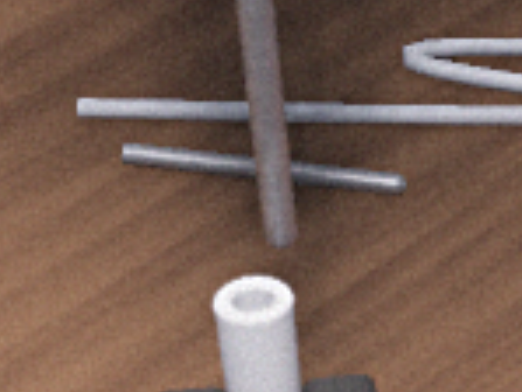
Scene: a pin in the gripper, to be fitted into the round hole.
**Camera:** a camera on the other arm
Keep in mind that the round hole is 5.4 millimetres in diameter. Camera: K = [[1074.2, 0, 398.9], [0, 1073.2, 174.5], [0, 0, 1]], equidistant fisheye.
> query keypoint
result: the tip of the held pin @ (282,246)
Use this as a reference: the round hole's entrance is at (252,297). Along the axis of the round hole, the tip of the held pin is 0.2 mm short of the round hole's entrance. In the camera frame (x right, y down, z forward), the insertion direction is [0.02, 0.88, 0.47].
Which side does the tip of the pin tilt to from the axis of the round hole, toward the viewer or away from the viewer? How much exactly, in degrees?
Away, 4°
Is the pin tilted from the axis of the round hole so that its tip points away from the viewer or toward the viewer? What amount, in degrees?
Away, 4°
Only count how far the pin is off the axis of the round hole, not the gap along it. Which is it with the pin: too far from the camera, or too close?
Too far from the camera, 10.5 mm.
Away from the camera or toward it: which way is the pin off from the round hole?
away
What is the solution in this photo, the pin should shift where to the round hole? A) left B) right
A
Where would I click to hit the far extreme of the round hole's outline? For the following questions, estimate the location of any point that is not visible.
(251,284)
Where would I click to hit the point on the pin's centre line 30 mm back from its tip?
(257,32)
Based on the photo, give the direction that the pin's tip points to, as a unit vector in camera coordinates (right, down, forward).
[0.04, 0.84, 0.54]
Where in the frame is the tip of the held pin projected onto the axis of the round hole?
(252,296)
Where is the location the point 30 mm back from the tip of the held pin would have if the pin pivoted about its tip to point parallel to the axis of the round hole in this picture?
(264,24)
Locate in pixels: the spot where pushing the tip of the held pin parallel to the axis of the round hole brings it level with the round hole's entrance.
(282,247)
